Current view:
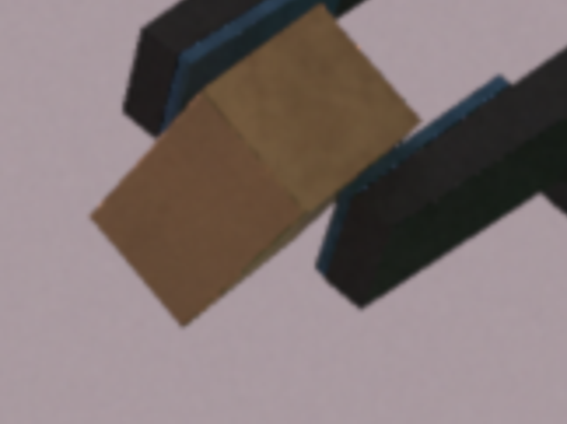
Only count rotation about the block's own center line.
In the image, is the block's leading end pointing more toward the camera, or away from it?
Toward
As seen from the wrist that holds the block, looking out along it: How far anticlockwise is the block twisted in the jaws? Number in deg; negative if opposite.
+20
